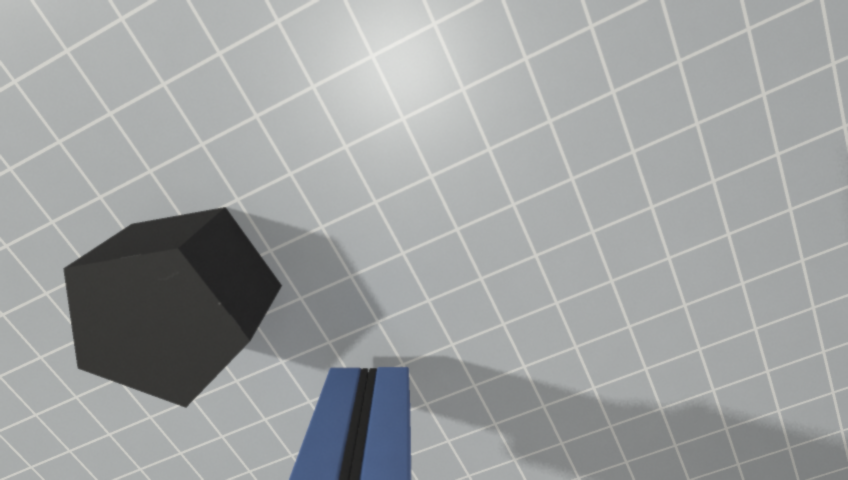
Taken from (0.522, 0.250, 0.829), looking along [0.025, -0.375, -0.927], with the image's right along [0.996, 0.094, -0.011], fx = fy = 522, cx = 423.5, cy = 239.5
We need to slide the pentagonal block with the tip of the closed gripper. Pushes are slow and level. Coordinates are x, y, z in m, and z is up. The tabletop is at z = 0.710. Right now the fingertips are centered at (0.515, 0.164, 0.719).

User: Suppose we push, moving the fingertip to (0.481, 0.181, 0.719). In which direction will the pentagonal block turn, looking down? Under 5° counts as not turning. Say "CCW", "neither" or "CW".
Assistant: neither

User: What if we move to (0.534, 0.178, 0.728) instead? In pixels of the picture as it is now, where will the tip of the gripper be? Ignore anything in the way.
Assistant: (450, 370)
